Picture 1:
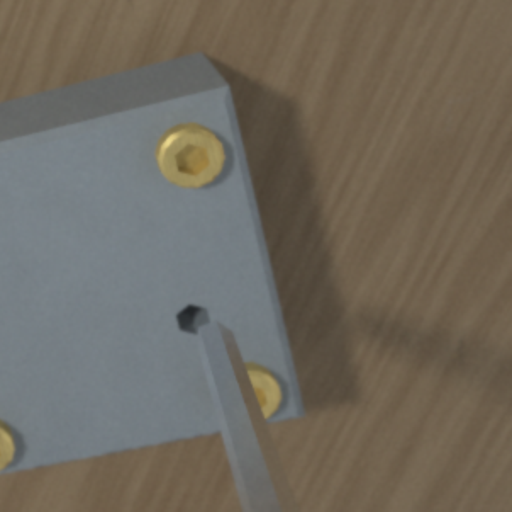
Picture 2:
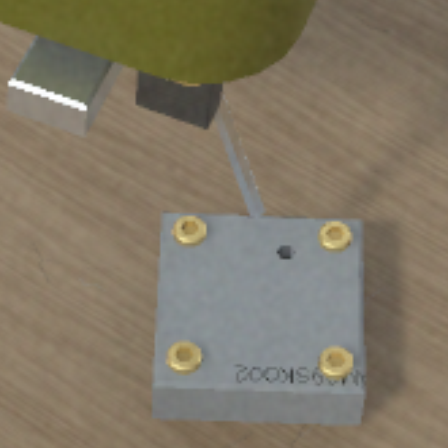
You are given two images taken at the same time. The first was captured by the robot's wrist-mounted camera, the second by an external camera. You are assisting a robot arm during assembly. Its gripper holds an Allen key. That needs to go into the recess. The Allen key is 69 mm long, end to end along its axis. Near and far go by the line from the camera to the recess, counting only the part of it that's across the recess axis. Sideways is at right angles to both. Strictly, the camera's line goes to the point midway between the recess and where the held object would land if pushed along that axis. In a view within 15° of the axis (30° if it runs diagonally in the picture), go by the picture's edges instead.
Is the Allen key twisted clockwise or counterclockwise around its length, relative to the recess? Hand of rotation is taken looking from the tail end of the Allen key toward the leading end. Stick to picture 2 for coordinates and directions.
clockwise
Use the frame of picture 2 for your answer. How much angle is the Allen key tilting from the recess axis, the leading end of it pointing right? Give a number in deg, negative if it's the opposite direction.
13.1
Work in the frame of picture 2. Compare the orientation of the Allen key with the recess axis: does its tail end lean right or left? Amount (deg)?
left, 13.1 degrees
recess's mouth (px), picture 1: (193, 319)
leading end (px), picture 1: (214, 337)
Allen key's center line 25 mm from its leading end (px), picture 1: (259, 477)
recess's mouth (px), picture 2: (286, 252)
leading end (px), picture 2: (257, 210)
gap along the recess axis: 1.26 cm
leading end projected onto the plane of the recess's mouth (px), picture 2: (254, 249)
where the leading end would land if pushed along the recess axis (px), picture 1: (183, 267)
